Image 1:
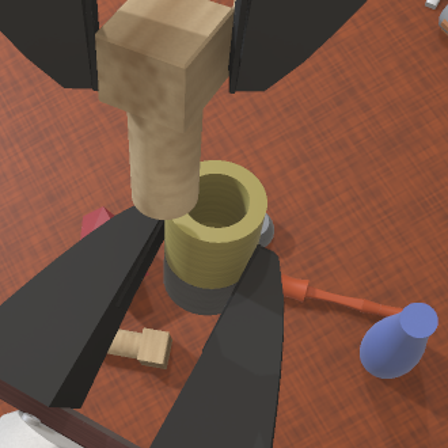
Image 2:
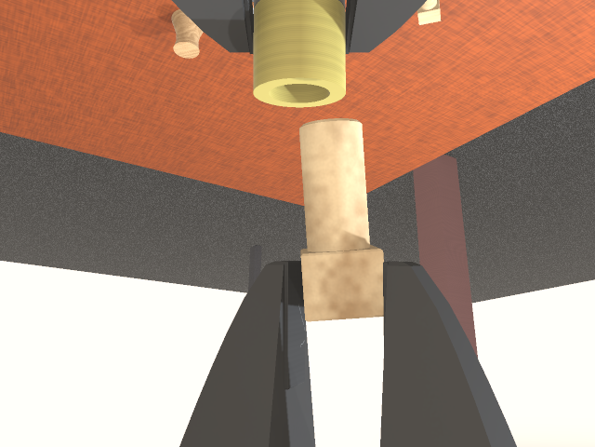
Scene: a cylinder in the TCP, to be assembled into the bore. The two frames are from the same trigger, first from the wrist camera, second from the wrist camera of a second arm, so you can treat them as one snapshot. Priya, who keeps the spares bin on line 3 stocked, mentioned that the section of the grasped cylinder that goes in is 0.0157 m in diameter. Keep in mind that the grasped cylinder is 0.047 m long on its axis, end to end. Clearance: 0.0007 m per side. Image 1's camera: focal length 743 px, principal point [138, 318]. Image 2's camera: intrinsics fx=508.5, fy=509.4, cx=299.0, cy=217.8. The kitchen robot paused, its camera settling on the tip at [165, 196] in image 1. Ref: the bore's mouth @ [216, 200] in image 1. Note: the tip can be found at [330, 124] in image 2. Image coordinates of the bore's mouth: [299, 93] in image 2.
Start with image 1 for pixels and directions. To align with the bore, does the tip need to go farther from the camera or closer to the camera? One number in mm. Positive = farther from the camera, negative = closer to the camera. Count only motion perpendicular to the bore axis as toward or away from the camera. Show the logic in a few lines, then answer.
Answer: Image 1: tip at [165, 196], bore at [216, 200]
Image 2: tip at [330, 124], bore at [299, 93]
Let g be the gap along the axis, d the offset away from image 1's camera, and s the offset to the right in image 1
s ≈ -12.6 mm
In image 1 it looks -0.6 mm out along the axis: 0.6 g + 0.8 d + 0.04 s = -0.6
In image 2 it looks 7.3 mm out along the axis: 0.95 g + 0.28 d + 0.13 s = 7.3
Solving: g = 12.1 mm, d = -9.2 mm
Answer: 9.2

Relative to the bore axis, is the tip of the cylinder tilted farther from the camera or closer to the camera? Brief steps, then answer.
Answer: Tip at [165, 196]
30 mm back along its center line: [164, 94]
If it were straight, that would be at [168, 105]
The difference has a component of 11.1 px farther from the camera
At about 3.77 px/mm, that's 11.1 / 3.77 = 2.9 mm
Its rear end leans asin(2.9 / 30) = 6° that way, so its tip points closer to the camera
Answer: Closer

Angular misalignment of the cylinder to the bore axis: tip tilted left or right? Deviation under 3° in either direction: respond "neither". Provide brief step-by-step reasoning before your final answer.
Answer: Tip at [165, 196]
30 mm back along its center line: [164, 94]
If it were straight, that would be at [168, 105]
The difference has a component of 4.3 px left
At about 4.98 px/mm, that's 4.3 / 4.98 = 0.9 mm
Its rear end leans asin(0.9 / 30) = 2° that way, so its tip points right
Answer: neither
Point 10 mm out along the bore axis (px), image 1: [219, 175]
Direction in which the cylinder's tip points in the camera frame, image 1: [0.03, 0.54, 0.84]
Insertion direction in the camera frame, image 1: [0.01, 0.46, 0.89]
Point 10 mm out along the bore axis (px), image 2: [299, 129]
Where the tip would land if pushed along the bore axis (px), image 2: [330, 77]
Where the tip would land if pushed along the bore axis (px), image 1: [164, 225]
